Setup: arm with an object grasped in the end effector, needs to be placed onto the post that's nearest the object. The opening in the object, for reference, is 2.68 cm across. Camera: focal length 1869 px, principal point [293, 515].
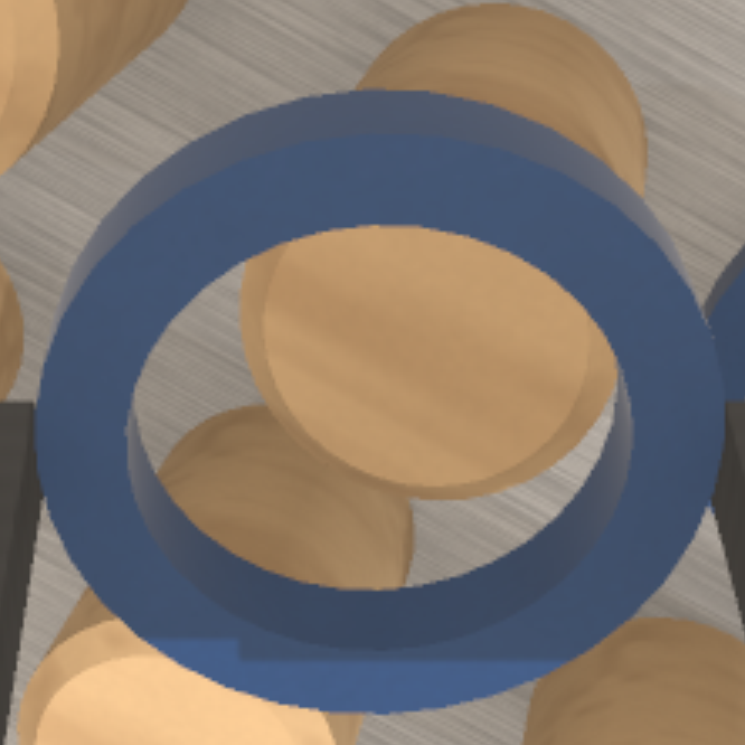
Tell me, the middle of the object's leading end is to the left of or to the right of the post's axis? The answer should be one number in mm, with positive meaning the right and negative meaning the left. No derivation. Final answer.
-1.4
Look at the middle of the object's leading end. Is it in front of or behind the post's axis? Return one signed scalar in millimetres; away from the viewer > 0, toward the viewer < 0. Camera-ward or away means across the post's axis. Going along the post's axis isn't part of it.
-0.2
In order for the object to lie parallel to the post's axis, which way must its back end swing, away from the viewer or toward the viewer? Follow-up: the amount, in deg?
Toward, 3.6°
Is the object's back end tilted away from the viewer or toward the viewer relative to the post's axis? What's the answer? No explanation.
Away
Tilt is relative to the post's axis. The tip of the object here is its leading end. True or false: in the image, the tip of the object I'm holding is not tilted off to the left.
False
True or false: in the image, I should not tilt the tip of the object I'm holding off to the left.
True
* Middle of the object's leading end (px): [375, 398]
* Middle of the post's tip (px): [423, 339]
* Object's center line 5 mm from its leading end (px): [378, 447]
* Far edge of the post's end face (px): [369, 473]
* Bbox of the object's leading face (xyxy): [46, 88, 704, 651]
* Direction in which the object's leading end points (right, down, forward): [0.00, -0.58, 0.82]
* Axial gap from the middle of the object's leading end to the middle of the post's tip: 10.7 mm
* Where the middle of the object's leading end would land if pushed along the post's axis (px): [404, 327]
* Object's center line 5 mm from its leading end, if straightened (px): [359, 435]
